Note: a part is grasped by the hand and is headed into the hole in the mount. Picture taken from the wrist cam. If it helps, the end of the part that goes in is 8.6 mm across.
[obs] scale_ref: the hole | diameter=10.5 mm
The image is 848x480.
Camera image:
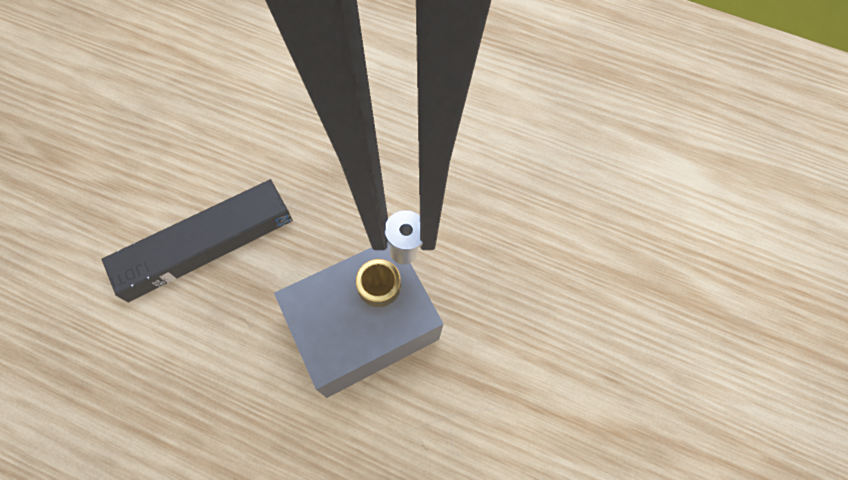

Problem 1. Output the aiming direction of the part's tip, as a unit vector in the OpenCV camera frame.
[-0.08, 0.39, 0.92]
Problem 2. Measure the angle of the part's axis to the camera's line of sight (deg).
22°
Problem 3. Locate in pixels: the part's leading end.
(403,251)
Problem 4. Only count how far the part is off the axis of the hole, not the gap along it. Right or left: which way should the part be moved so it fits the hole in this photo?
left
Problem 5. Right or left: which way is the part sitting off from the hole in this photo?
right
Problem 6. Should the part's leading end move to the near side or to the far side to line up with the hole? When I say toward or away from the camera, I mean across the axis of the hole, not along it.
Near side
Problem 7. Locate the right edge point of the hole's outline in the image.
(394,278)
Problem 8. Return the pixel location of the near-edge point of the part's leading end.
(404,264)
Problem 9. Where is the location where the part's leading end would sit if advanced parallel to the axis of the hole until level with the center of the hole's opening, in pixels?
(403,260)
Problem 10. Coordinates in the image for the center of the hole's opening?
(378,279)
